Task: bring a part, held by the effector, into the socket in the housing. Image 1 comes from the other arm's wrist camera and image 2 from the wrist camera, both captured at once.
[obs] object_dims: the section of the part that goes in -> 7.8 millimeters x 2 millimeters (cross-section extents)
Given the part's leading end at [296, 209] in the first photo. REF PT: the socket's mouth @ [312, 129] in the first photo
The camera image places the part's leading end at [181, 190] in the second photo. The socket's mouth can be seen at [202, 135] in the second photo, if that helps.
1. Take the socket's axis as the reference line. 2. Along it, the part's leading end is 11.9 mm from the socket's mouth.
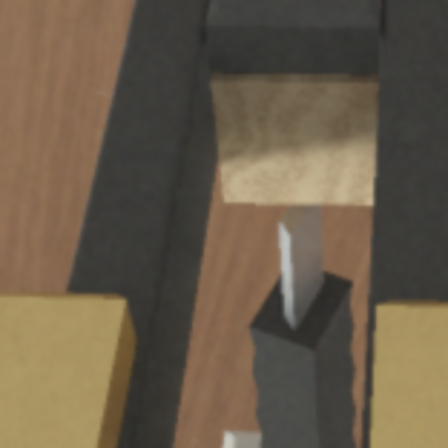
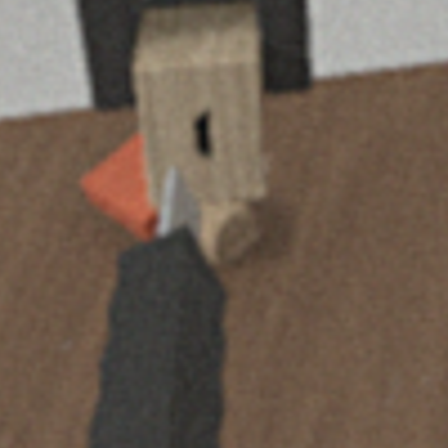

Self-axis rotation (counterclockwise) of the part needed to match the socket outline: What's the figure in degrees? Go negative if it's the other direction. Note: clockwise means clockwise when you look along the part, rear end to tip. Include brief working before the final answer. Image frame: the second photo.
Across its tip, its midline runs from [174, 193] to [189, 187]
Matched to the socket, that would run from [173, 191] to [190, 189]
So it's rolled about 21° counterclockwise
Answer: -21
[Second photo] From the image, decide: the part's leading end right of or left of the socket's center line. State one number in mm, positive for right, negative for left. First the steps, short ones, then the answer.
Tip at [181, 190], socket at [202, 135]
Gap along the axis ≈ 11.9 mm
Pushed straight in, it lands at [185, 136]
Its miss has a component of 16.9 px left
Scale that way ≈ 7.62 px/mm
Offset = 16.9 / 7.62 = 2.2 mm
Answer: -2.2
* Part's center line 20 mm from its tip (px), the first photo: [303, 330]
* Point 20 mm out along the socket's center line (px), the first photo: [320, 260]
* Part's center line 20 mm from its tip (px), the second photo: [170, 304]
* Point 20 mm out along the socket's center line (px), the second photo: [198, 231]
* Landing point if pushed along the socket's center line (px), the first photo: [291, 129]
